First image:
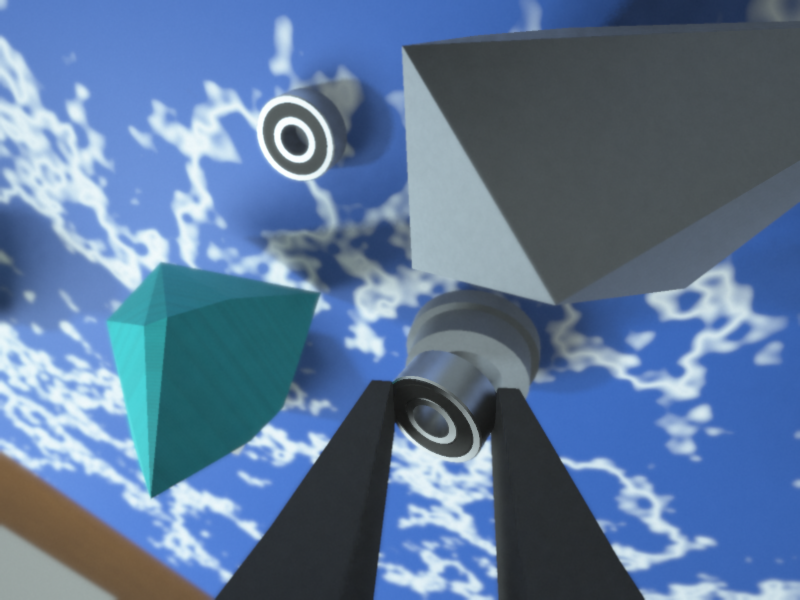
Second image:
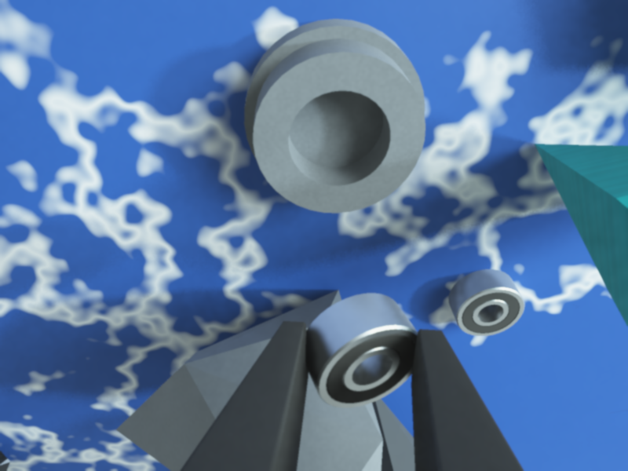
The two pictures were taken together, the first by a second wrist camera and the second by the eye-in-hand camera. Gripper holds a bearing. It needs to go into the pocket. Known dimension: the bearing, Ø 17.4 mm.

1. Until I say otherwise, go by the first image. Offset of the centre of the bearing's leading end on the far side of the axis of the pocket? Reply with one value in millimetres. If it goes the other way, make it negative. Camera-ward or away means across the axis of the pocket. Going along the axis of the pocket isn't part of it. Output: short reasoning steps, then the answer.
The first image: leading end at (451, 392), pocket at (465, 379)
The second image: leading end at (352, 335), pocket at (339, 141)
Let g be the gap along the axis, d the offset away from the first image's camera, and s the offset to the right in the first image
s ≈ -1.9 mm
In the first image it looks 2.8 mm out along the axis: 0.72 g + 0.7 d + 0.01 s = 2.8
In the second image it looks 30.0 mm out along the axis: 0.44 g - 0.85 d - 0.29 s = 30.0
Solving: g = 25.0 mm, d = -21.7 mm
Final answer: -21.7
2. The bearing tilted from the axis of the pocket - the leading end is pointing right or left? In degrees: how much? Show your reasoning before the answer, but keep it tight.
Leading end at (451, 392)
10 mm back along its center line: (421, 433)
If it were straight, that would be at (439, 440)
The difference has a component of 19.2 px left
At about 6.58 px/mm, that's 19.2 / 6.58 = 2.9 mm
Its tail end leans asin(2.9 / 10) = 17° that way, so its leading end points right
Final answer: right, 17 degrees
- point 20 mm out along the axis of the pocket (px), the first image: (449, 446)
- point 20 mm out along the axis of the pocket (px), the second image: (354, 202)
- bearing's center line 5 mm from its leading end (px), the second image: (365, 358)
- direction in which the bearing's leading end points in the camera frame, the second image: [-0.35, -0.56, 0.75]
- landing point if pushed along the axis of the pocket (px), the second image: (336, 240)
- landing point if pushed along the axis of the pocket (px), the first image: (473, 307)
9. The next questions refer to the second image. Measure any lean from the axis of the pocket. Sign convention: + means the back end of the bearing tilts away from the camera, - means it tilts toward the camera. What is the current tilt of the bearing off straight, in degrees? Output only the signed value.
+4
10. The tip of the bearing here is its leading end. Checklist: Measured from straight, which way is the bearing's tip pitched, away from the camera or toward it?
The tip is pitched 4° toward the camera.
